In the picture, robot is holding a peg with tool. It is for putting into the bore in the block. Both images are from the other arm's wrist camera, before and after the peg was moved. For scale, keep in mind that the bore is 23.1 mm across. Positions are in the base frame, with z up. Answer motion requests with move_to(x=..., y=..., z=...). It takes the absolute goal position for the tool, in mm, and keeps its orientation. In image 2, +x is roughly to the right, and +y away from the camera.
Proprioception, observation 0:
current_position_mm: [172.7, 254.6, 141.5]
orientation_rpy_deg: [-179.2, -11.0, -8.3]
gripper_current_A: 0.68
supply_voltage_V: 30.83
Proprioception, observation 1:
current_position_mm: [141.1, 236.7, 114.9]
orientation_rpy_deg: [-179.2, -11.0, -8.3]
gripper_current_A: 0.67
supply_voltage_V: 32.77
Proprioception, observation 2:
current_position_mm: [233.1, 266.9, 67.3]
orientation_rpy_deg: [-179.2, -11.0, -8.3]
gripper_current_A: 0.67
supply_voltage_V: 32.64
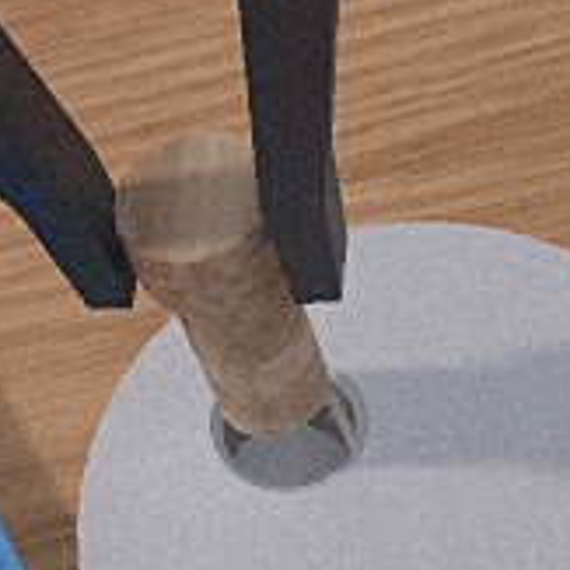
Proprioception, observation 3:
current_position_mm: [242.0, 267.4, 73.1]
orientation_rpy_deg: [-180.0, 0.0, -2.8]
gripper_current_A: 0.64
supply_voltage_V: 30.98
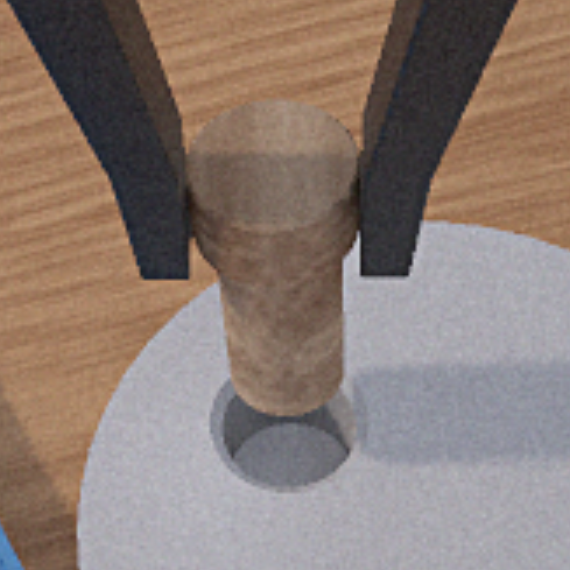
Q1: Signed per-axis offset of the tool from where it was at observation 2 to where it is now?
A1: [8.9, 0.5, 5.8]
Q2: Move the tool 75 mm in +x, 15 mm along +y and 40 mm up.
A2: move_to(x=317.0, y=282.4, z=113.1)
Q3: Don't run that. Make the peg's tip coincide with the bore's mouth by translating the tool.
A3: move_to(x=241.9, y=265.5, z=60.6)
